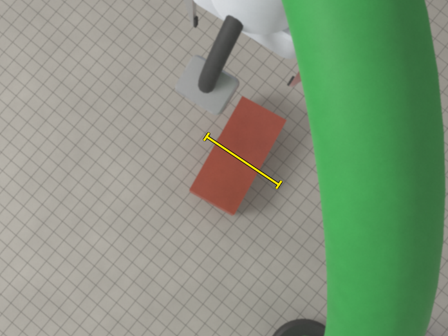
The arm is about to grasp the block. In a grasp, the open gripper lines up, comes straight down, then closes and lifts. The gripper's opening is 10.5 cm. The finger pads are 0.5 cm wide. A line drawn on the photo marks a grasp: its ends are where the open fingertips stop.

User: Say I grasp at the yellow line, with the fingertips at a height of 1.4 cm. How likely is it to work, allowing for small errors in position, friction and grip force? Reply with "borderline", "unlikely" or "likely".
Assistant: likely
